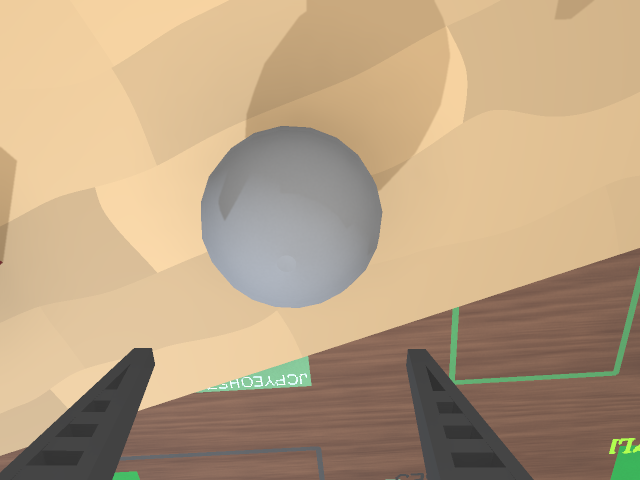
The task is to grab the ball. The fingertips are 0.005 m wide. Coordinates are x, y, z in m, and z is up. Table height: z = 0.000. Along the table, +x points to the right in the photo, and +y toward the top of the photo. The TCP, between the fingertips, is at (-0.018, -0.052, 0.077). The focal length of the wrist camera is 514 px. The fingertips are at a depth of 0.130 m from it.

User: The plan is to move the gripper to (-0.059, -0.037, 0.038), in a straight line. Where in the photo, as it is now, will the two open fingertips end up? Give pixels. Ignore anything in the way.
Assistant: (50, 232) and (259, 233)

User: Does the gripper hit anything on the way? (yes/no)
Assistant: yes
